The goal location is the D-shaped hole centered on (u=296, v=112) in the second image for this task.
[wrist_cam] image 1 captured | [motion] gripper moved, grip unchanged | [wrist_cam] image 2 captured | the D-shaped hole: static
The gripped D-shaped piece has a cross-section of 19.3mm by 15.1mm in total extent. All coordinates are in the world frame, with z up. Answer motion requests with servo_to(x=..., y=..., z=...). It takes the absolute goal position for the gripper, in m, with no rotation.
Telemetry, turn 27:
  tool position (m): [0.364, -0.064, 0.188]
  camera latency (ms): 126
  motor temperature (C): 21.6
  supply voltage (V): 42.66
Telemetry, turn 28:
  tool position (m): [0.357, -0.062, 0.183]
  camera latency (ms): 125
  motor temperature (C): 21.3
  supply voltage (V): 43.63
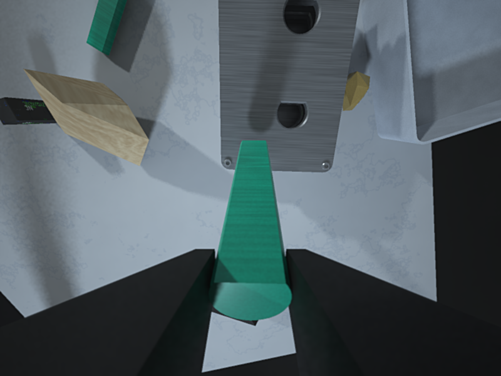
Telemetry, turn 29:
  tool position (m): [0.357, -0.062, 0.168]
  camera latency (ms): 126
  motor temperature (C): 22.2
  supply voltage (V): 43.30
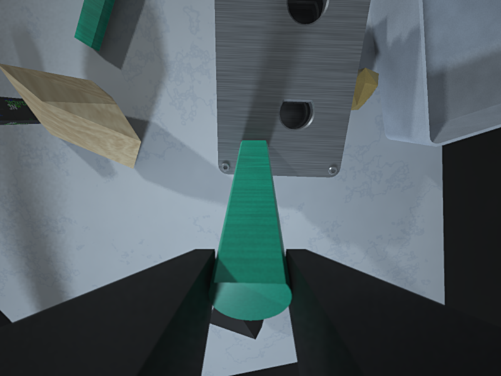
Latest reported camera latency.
126 ms
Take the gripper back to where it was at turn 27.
servo_to(x=0.364, y=-0.064, z=0.188)
